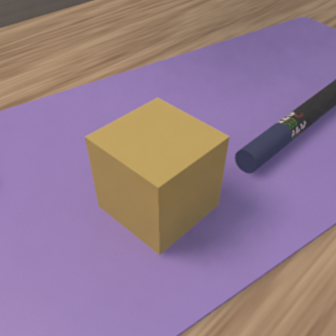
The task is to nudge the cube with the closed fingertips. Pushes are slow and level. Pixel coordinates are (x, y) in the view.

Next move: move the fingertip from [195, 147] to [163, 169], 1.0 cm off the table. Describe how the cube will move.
It slides, and turns counterclockwise by about 20° (seen from above).

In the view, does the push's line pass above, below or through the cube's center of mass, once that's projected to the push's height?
Above it

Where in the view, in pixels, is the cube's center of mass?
[158, 174]

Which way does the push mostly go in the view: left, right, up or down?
left
